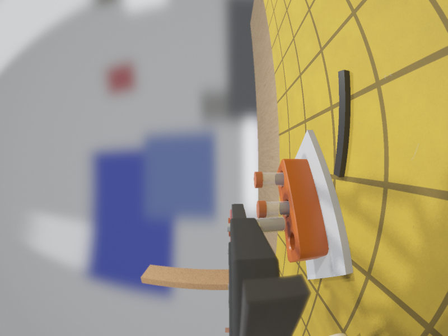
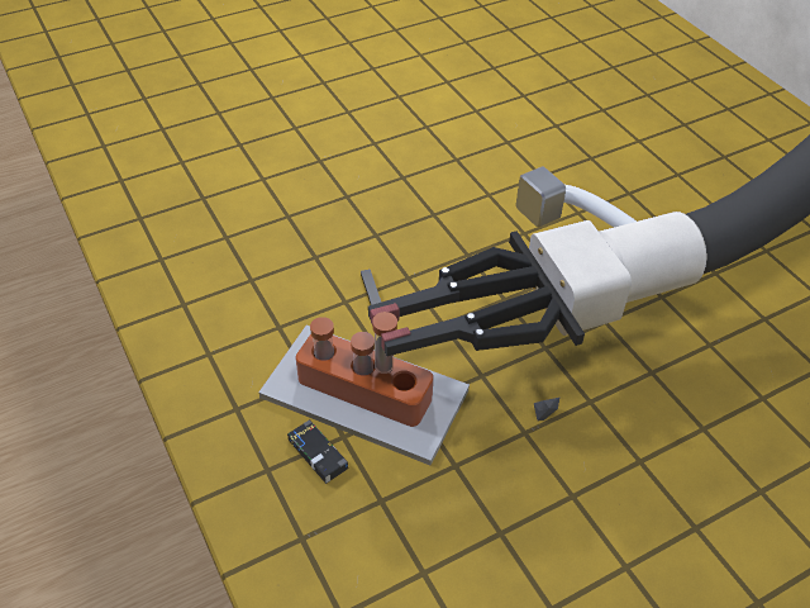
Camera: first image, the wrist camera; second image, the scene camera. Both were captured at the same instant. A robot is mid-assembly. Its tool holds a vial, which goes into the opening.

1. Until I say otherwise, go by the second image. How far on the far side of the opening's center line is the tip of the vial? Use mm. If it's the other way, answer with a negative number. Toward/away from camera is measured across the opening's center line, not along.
8
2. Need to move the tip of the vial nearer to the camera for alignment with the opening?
Yes
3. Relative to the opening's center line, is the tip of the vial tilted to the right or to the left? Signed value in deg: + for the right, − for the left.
-1
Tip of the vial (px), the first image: (284, 223)
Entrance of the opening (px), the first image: (291, 241)
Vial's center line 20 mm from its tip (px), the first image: (262, 225)
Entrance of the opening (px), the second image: (404, 380)
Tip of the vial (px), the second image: (384, 366)
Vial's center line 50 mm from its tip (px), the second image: (385, 321)
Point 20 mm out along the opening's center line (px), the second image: (404, 363)
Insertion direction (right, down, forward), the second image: [-0.02, 0.67, 0.75]
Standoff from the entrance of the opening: 5 mm
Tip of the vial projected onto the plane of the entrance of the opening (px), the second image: (384, 371)
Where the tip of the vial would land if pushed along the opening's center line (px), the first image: (289, 223)
